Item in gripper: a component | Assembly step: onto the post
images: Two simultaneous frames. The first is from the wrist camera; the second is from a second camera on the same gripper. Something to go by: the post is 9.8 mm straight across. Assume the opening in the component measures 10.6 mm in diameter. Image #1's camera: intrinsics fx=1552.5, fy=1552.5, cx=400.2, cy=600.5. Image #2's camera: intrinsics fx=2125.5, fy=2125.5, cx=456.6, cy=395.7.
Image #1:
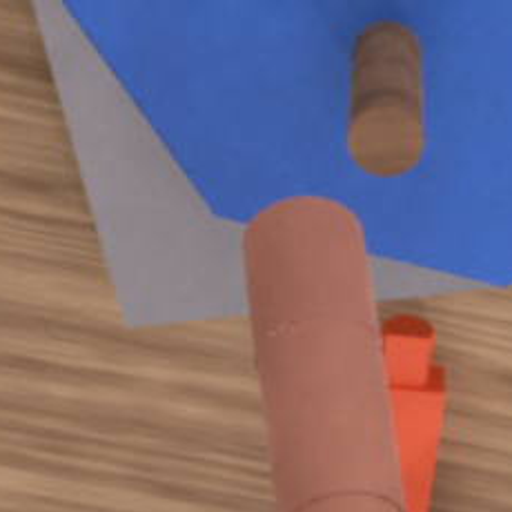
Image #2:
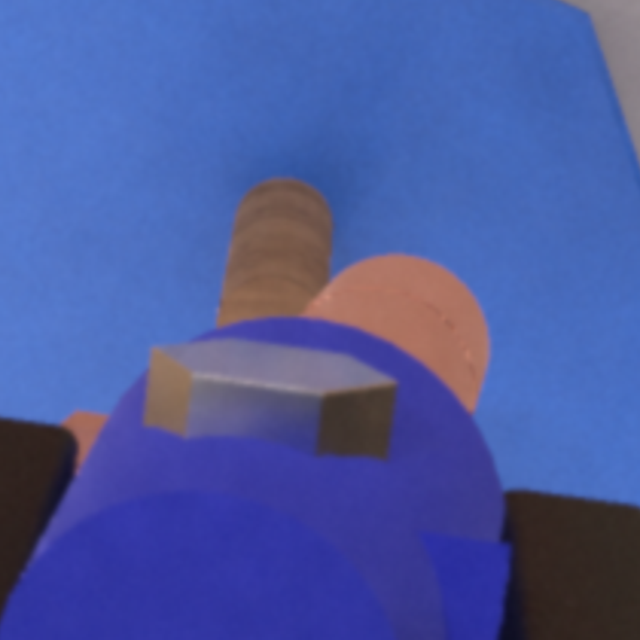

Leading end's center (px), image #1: [302, 241]
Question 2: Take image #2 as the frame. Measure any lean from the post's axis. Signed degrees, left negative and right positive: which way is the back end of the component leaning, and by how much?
-6°
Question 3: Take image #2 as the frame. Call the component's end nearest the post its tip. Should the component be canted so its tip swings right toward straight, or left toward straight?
Left
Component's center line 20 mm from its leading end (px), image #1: [320, 361]
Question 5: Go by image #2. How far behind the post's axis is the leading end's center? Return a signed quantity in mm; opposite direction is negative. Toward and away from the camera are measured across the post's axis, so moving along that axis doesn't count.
-5.3
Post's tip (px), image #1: [385, 141]
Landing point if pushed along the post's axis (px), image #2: [396, 281]
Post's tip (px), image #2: [271, 329]
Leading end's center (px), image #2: [397, 346]
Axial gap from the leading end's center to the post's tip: 13.9 mm
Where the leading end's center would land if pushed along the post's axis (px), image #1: [307, 187]
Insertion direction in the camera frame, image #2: [-0.03, -0.43, 0.90]
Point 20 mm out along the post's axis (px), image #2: [259, 430]
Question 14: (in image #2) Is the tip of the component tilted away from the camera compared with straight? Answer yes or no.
yes
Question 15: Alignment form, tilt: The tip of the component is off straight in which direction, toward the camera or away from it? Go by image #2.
The tip is off straight by 14° away from the camera.
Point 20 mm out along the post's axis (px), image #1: [384, 220]
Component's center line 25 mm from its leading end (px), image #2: [364, 402]
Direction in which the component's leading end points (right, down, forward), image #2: [0.06, -0.18, 0.98]
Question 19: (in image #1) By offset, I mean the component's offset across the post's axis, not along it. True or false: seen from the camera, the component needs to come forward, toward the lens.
True
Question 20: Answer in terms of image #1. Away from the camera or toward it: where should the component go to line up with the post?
Toward it
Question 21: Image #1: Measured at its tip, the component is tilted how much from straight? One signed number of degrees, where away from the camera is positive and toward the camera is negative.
-13°
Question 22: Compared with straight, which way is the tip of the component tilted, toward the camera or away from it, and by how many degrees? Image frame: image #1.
Toward the camera, 13°
